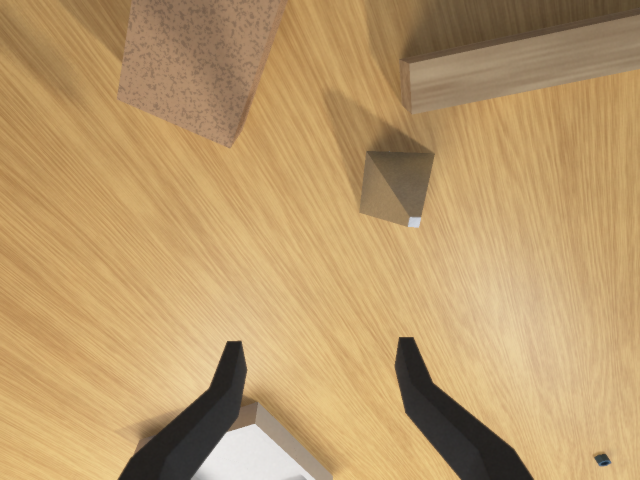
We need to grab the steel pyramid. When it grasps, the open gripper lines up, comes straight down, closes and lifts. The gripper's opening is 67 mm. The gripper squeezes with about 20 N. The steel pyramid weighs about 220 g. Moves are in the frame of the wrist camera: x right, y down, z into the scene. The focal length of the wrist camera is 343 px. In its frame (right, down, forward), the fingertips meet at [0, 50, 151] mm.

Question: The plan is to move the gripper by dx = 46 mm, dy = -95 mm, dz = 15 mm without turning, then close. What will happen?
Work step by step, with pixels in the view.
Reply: Open fingertips: [345, 149] and [483, 146]
Their height above the table: 27 mm
Way in: clear.
Between the pads: nothing. They close 11 mm to the side of it.
Answer: The fingers miss it, and close on air.
